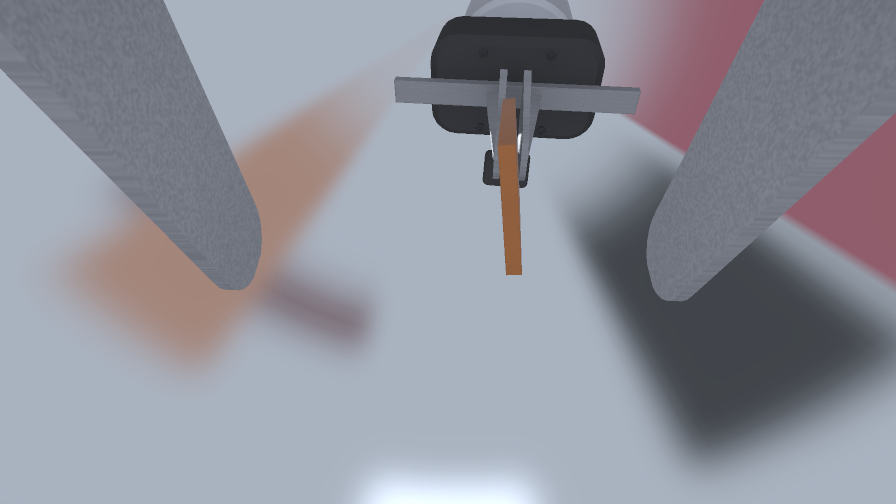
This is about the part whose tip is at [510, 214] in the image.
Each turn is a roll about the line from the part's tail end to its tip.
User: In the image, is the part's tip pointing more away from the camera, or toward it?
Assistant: Toward
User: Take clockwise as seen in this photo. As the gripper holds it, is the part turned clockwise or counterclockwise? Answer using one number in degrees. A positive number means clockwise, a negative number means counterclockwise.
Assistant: -8
